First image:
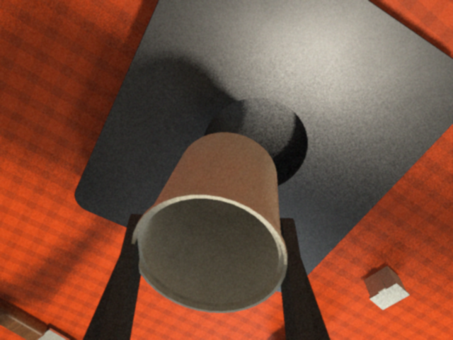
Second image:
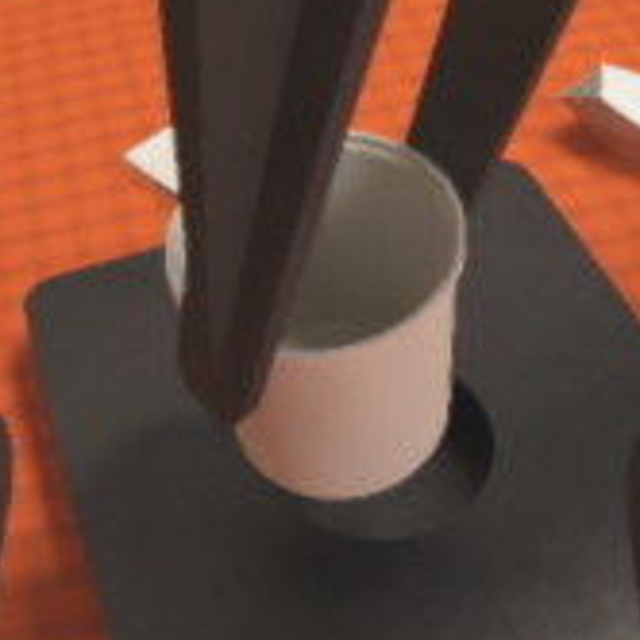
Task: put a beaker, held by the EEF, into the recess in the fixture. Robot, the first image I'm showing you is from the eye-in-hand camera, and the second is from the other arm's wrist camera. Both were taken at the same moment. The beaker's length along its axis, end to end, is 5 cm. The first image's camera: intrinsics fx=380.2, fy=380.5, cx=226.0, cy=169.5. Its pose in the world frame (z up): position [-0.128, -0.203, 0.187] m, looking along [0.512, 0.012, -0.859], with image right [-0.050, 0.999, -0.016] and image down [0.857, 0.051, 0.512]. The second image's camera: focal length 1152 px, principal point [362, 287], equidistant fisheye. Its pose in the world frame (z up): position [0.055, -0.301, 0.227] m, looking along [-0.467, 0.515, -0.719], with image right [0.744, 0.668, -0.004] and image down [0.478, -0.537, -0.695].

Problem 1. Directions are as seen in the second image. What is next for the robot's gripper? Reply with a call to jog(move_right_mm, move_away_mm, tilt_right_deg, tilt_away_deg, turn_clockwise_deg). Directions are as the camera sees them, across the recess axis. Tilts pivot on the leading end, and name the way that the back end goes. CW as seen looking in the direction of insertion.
jog(7.9, 10.6, 4, 5, 0)
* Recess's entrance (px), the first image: [255, 147]
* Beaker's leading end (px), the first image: [227, 177]
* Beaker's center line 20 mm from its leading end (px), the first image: [220, 204]
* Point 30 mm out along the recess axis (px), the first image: [258, 181]
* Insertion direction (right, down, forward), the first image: [0.02, -0.51, 0.86]
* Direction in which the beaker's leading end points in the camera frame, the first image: [0.12, -0.50, 0.85]
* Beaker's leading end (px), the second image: [340, 404]
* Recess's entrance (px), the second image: [379, 440]
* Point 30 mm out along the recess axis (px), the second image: [380, 350]
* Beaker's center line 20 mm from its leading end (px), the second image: [331, 343]
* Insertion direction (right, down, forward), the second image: [0.00, 0.70, 0.72]
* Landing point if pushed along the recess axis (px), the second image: [343, 480]
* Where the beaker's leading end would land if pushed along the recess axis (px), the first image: [227, 148]
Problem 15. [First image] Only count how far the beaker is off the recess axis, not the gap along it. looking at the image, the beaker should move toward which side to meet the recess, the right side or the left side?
the right side
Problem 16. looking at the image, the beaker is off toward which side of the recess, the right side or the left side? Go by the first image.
the left side
